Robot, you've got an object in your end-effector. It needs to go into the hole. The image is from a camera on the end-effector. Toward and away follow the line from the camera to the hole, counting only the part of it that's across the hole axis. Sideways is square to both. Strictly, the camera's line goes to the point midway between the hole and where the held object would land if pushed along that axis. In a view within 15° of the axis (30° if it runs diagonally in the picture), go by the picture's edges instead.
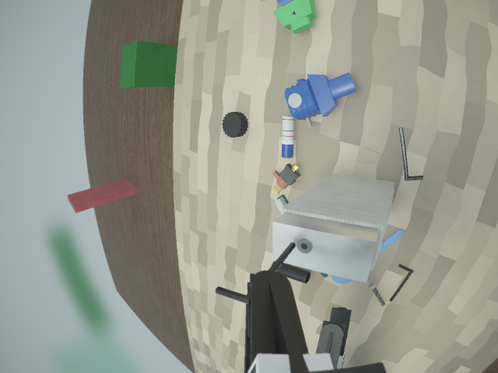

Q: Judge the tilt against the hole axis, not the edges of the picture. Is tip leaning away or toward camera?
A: toward
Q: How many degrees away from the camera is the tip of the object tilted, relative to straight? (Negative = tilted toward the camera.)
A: -3°
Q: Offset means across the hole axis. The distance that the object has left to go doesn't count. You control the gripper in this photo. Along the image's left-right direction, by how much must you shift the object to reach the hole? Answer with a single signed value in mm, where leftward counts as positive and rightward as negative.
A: -6.2 mm
